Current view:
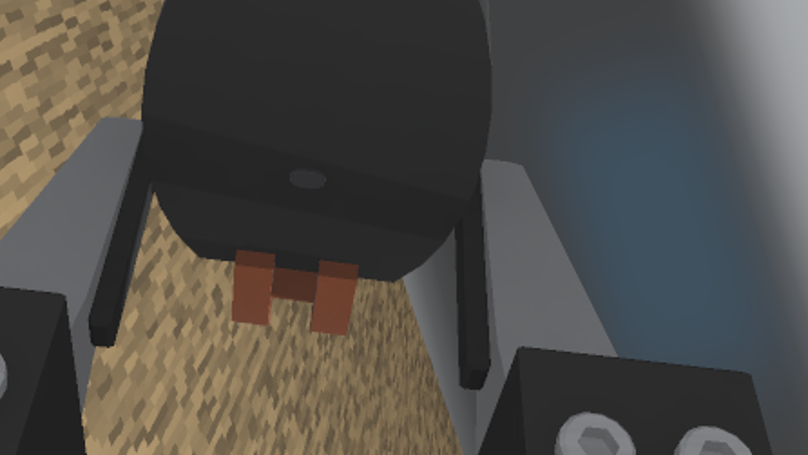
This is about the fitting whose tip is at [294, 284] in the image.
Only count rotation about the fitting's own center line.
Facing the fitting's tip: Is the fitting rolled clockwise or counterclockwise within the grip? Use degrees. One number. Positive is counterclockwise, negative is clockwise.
1
